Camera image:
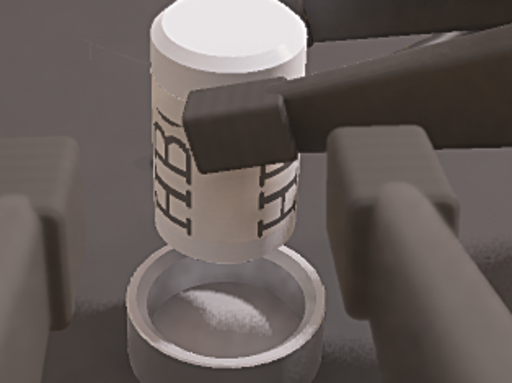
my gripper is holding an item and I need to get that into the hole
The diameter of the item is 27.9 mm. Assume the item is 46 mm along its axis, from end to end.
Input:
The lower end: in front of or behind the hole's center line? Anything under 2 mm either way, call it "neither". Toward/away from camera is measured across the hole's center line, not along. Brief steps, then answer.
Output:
Lower end at (225, 225), hole at (226, 294)
Gap along the axis ≈ 10.6 mm
Pushed straight in, it lands at (224, 265)
Its miss has a component of 28.8 px away from the viewer
Scale that way ≈ 3.29 px/mm
Offset = 28.8 / 3.29 = 8.8 mm
Answer: behind
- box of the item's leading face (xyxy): [165, 189, 284, 263]
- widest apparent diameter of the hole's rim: 159 px
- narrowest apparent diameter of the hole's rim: 107 px
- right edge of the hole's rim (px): (306, 295)
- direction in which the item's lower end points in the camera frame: [-0.03, 0.81, 0.59]
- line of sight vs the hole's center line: 48°
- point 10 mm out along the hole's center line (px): (227, 256)
